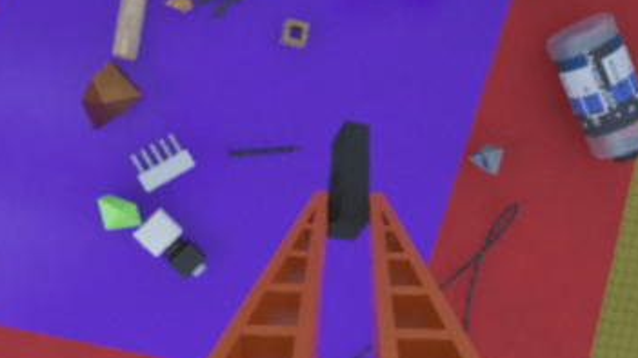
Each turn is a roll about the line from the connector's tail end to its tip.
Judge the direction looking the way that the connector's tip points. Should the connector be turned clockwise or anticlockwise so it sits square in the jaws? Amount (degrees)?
18° anticlockwise
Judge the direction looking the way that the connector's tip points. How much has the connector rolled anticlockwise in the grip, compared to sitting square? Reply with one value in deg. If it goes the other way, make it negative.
-18
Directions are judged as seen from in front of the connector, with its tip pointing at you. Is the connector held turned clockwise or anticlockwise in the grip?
Anticlockwise
